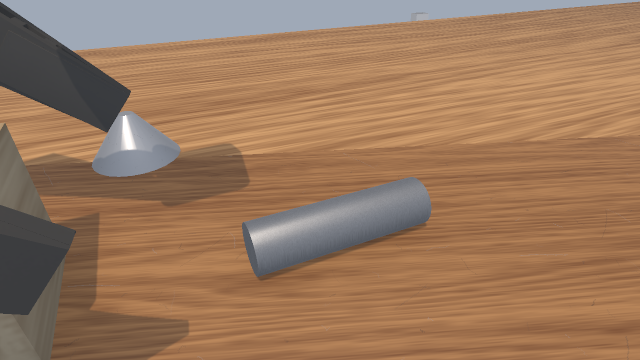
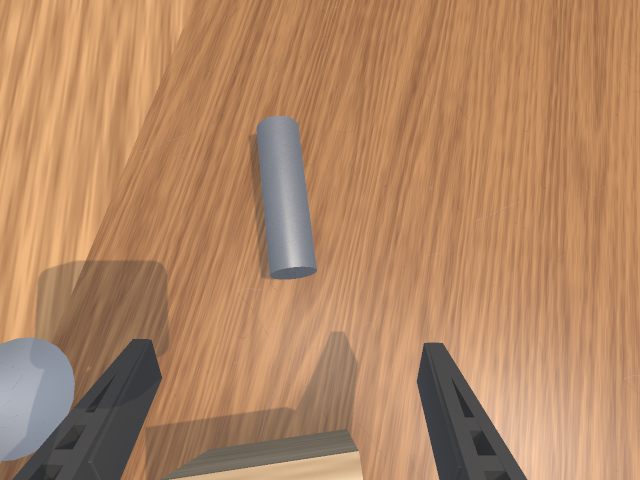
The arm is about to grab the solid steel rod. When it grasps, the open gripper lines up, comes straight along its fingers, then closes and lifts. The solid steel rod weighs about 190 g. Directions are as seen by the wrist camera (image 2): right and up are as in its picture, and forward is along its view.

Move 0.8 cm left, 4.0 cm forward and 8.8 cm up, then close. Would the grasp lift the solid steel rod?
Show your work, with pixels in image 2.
Open fingertips: [177, 114] and [377, 116]
Their height above the table: 4.3 cm
Way in: clear.
Between the pads: nothing. They close 2.1 cm to the side of it.
Answer: No

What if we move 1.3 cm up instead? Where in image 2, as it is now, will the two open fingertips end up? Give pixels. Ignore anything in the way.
[157, 316] and [420, 319]
